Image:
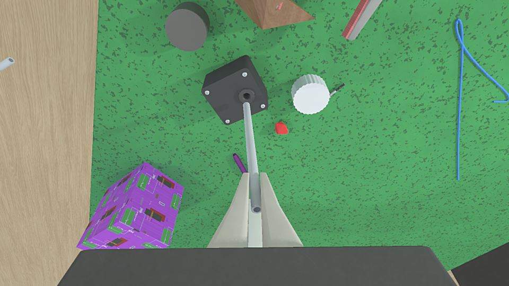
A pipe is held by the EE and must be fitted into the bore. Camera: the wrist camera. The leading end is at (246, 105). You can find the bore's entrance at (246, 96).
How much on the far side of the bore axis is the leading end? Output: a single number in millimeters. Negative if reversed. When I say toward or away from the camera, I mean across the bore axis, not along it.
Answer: 4.6
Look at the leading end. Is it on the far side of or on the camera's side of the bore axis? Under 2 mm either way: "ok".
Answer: Far side
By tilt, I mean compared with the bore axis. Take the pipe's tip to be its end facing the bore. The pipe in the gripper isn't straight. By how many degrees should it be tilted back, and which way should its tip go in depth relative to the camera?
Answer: 8°, tip toward the camera
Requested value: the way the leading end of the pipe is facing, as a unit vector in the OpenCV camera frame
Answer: [-0.07, -0.54, 0.84]
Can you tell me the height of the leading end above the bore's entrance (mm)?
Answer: 8.6 mm
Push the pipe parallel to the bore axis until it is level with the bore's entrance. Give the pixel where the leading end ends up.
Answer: (246, 100)
